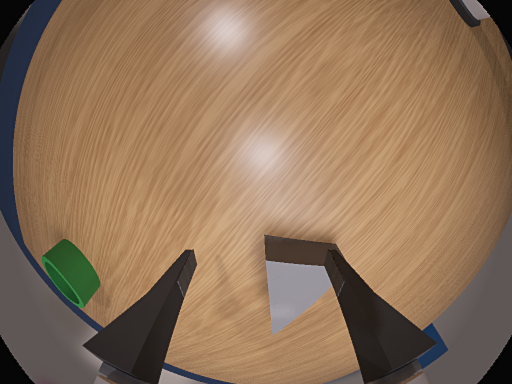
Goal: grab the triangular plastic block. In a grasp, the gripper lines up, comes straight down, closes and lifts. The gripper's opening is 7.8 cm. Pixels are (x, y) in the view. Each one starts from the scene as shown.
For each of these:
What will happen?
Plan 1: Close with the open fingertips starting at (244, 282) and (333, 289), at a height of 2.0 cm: It's held firmly, and lifts cleanly.
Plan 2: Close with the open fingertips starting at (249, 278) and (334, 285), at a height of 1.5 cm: It's held firmly, and lifts cleanly.
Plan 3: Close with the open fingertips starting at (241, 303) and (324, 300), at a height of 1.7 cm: It's held firmly, and lifts cleanly.
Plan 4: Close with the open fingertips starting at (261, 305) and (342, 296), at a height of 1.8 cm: It's held firmly, and lifts cleanly.
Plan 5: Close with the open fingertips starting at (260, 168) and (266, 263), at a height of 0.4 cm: A finger hits the triangular plastic block on the way in.
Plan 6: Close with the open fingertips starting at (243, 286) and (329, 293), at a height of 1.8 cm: It's held firmly, and lifts cleanly.
